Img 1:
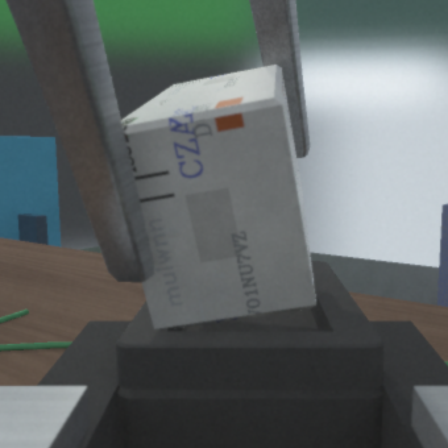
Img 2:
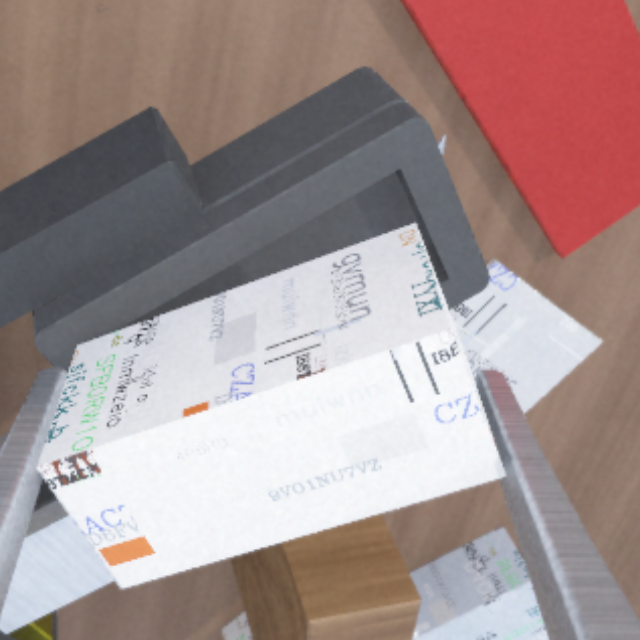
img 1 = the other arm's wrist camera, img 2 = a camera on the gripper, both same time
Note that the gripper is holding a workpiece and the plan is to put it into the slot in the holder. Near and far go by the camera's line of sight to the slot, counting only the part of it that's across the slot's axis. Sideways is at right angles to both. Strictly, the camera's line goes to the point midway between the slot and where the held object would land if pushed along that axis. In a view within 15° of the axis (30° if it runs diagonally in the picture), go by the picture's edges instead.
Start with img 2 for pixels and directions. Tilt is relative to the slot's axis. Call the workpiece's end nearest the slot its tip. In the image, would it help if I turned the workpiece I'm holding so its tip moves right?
No
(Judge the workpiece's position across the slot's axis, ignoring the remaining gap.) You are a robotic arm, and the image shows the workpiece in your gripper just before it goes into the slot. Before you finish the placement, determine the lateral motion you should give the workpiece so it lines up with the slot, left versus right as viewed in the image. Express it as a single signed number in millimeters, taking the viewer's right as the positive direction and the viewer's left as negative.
+3 mm
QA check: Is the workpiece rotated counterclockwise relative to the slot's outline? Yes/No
No
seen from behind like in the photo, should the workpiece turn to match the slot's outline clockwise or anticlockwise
anticlockwise
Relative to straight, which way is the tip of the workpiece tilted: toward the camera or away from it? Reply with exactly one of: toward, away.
away
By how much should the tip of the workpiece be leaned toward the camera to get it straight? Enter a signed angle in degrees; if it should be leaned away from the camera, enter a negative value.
10°
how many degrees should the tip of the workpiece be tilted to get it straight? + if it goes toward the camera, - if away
+10°
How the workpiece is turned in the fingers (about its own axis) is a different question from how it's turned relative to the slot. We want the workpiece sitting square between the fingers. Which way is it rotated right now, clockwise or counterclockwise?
Right now it's rotated counterclockwise, by 23°.
